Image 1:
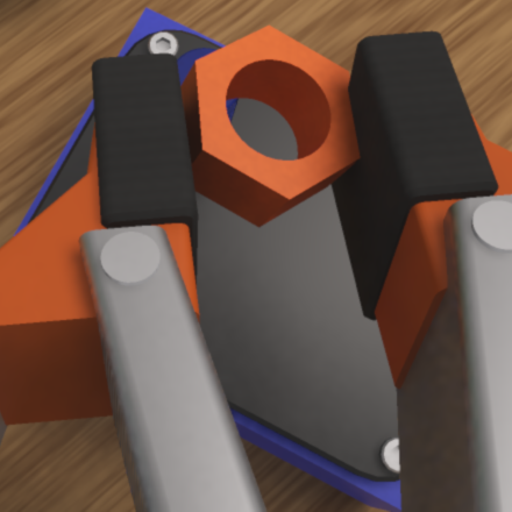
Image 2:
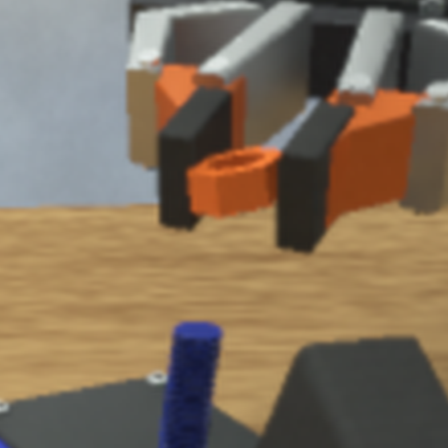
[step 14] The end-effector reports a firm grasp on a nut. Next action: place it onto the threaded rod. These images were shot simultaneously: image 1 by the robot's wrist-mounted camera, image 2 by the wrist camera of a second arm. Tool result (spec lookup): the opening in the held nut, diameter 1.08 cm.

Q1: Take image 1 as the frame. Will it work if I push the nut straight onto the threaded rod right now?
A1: No. Swing the nut's upper end 10 deg left and 9 deg closer to the camera, pivoting on its leading end. Shift the nut 0.70 cm left and 1.46 cm farther from the camera. Then push it straight on.
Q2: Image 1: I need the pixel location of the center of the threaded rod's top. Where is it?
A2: x=205, y=80
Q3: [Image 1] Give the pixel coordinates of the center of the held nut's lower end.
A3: x=249, y=144
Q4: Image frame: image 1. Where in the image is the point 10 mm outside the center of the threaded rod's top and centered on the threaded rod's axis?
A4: x=212, y=48
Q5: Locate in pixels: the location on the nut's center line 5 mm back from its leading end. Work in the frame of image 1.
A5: x=266, y=124
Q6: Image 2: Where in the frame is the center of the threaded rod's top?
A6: x=198, y=329
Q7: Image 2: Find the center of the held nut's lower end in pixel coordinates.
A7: x=240, y=203
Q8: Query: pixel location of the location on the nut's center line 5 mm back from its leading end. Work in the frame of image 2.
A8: x=237, y=178
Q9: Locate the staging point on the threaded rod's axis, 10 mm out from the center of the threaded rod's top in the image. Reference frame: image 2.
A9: x=204, y=281
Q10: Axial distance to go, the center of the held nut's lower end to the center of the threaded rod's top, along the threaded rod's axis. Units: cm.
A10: 2.14 cm
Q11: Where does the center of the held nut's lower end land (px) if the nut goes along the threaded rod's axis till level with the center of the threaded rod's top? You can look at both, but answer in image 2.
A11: x=225, y=304
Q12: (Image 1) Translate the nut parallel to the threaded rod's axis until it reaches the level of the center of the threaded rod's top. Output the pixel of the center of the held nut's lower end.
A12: x=227, y=198
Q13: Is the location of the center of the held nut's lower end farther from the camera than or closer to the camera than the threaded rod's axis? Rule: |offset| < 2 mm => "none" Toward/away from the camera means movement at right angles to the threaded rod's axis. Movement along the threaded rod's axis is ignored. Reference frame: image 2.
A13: Farther
